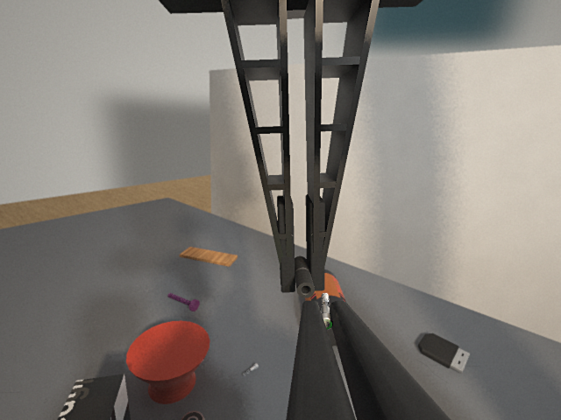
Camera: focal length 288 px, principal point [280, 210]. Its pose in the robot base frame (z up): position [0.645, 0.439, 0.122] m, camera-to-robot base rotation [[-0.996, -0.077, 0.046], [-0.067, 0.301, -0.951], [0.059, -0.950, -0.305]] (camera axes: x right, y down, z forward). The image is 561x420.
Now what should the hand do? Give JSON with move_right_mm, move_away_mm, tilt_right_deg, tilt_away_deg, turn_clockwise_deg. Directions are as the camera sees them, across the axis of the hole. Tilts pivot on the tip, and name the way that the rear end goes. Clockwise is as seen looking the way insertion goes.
{"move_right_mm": -6.6, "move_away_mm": -3.9, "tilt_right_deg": 9, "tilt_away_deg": 3, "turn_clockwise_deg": 0}
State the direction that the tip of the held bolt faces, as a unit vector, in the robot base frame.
[-0.06, -1.00, -0.03]
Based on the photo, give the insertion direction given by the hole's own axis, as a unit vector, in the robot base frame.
[0.10, -0.99, -0.03]
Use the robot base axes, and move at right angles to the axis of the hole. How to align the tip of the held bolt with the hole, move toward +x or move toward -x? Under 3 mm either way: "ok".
+x
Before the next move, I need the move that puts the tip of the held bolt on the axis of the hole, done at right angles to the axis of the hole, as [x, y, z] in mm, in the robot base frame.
[7.4, 0.7, 1.6]
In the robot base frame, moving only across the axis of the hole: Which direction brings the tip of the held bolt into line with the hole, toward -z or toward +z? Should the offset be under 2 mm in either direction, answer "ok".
ok
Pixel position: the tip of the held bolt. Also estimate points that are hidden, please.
[324, 296]
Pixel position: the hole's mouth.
[305, 290]
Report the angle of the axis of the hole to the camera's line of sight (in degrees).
33 deg
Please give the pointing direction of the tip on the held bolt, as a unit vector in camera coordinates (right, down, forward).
[0.12, -0.27, 0.96]
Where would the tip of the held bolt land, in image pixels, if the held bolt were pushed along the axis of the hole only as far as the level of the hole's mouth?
[324, 294]
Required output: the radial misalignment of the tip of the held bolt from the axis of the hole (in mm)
7.6 mm
